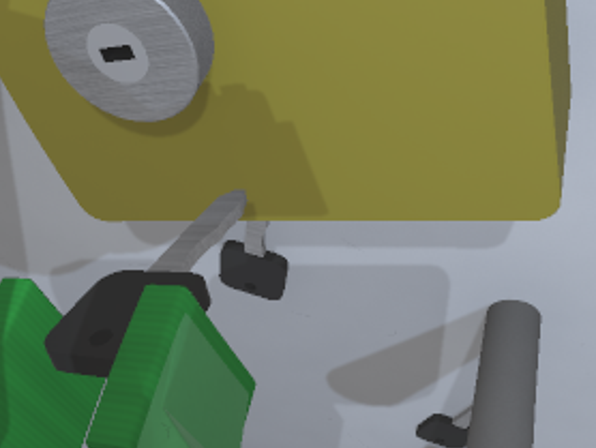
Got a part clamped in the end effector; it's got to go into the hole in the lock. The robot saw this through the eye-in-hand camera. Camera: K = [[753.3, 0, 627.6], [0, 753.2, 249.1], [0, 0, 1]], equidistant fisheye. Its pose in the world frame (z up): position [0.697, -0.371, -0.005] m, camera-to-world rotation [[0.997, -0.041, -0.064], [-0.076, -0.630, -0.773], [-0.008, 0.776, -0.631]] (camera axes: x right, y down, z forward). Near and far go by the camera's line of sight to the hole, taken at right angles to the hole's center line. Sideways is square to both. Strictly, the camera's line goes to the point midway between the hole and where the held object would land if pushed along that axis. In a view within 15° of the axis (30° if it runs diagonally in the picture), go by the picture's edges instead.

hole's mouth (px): (117, 53)
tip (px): (241, 195)
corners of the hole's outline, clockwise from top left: (98, 48), (129, 44), (136, 58), (105, 62)
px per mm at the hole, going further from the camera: 4.1
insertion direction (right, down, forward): [0.01, -0.78, 0.63]
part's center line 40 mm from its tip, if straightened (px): (165, 391)
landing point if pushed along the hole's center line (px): (245, 186)
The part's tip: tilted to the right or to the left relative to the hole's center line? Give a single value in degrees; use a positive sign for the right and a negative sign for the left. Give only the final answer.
15.2
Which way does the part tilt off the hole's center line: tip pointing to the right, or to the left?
right
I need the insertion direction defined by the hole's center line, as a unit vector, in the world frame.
[0.00, 0.00, -1.00]
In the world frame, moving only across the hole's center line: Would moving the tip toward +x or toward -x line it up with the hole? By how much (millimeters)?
-x, 10.8 mm
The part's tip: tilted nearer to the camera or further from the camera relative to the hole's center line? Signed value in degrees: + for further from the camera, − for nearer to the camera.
14.0
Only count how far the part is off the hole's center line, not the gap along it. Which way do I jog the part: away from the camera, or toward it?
toward
